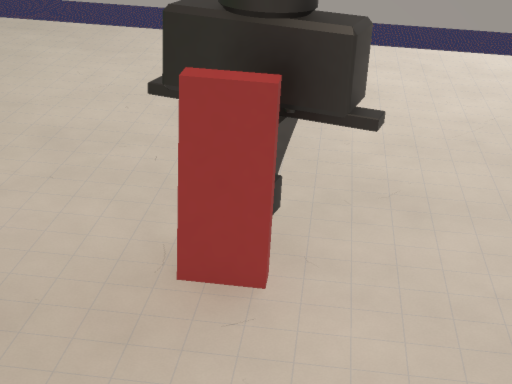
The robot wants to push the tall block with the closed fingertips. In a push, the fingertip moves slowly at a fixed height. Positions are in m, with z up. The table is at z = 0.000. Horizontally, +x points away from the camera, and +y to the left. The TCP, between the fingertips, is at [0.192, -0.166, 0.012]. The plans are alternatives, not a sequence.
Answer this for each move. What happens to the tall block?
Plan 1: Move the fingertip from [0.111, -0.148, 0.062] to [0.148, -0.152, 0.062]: It starts to tip over.
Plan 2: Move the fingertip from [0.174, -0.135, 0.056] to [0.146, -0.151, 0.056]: It starts to tip over.
